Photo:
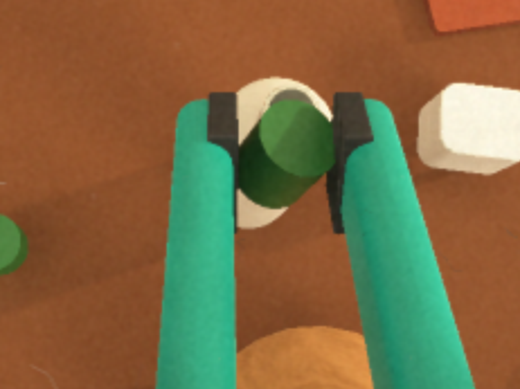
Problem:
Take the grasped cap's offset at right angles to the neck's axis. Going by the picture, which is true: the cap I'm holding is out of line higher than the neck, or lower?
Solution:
lower

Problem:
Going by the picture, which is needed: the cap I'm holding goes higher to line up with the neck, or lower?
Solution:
higher

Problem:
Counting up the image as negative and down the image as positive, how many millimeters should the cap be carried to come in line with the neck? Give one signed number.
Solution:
-16.3 mm

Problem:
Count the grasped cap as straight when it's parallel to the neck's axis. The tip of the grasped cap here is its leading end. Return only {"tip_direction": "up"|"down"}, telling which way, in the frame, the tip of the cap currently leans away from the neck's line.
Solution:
{"tip_direction": "down"}

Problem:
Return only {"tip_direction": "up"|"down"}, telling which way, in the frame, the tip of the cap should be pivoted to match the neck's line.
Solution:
{"tip_direction": "up"}

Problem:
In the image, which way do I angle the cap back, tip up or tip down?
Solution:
Tip up

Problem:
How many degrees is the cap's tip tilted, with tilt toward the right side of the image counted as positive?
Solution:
-14°

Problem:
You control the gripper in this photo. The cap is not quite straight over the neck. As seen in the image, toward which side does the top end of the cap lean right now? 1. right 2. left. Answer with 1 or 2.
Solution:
1

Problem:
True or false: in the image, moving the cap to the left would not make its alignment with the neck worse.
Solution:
False
